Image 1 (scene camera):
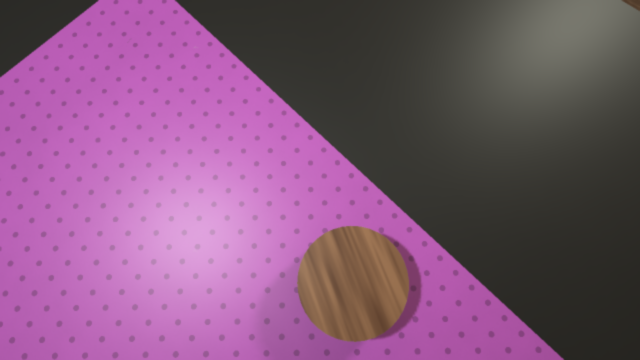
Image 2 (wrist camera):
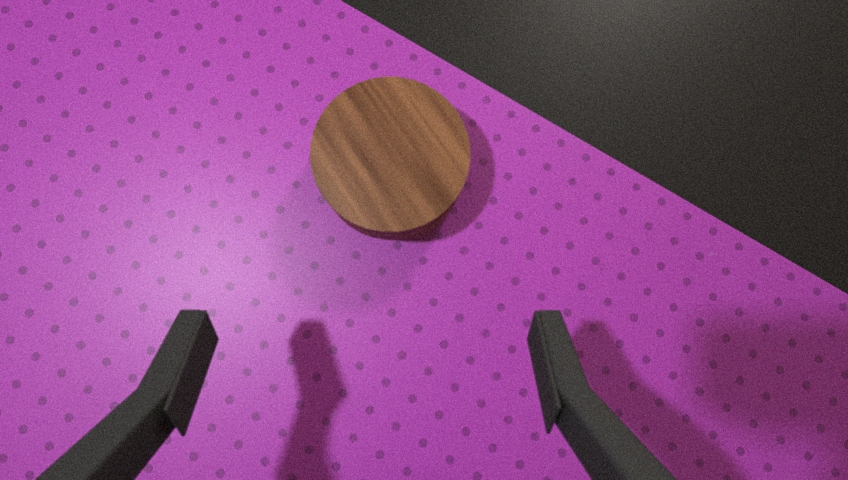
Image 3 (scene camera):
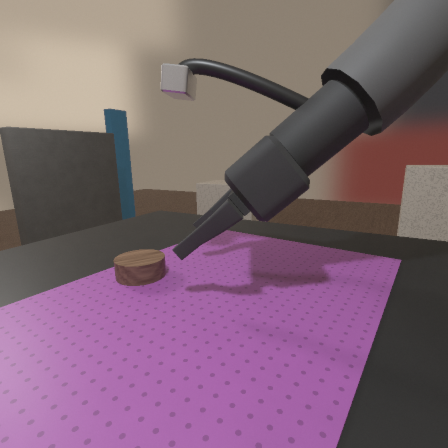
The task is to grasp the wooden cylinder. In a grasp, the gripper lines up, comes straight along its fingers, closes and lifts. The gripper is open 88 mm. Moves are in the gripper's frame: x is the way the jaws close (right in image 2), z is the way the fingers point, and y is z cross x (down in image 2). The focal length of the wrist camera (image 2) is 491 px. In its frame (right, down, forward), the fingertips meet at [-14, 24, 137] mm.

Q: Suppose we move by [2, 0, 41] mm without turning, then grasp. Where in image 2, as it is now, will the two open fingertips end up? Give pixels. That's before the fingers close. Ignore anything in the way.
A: [256, 226] and [516, 228]

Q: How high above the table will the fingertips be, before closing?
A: 18 mm

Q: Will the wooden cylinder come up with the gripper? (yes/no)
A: no

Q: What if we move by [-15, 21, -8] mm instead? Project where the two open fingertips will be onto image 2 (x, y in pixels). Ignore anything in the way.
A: [171, 392] and [472, 391]

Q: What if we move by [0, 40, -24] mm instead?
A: [225, 473] and [521, 470]

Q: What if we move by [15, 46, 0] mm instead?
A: [293, 408] and [550, 407]

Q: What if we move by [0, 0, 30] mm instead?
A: [242, 250] and [515, 251]

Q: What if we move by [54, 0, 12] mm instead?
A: [408, 291] and [699, 292]

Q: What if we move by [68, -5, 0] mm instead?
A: [460, 312] and [777, 312]

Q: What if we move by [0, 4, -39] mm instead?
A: [165, 475] and [557, 472]
